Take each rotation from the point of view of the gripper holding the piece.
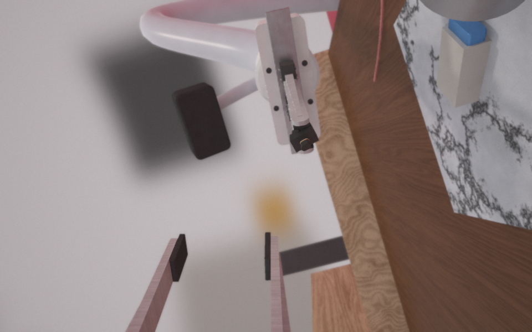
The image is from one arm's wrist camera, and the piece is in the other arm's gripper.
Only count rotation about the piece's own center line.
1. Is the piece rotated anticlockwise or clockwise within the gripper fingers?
Clockwise
